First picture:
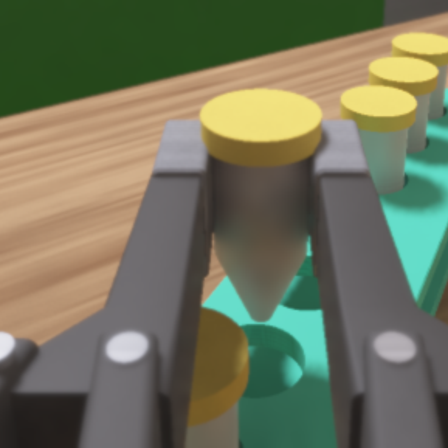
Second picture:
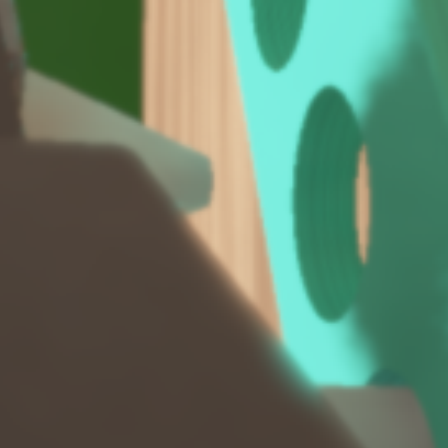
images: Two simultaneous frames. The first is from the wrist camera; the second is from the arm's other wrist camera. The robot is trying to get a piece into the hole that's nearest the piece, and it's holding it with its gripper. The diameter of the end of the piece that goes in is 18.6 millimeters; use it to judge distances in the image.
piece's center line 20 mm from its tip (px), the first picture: (261, 233)
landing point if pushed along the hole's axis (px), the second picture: (328, 188)
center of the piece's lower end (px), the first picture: (261, 314)
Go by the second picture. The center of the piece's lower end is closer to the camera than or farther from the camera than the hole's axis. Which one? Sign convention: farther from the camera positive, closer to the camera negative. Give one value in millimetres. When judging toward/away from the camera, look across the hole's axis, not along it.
-0.2
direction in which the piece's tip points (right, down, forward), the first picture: [0.00, 0.93, 0.37]
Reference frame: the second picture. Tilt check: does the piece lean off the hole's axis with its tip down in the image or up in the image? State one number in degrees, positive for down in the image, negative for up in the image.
0
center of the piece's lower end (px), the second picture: (207, 181)
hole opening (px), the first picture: (255, 358)
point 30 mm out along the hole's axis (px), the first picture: (254, 239)
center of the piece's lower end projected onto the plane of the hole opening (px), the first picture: (260, 356)
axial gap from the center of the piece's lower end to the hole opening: 11.1 mm
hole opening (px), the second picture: (327, 202)
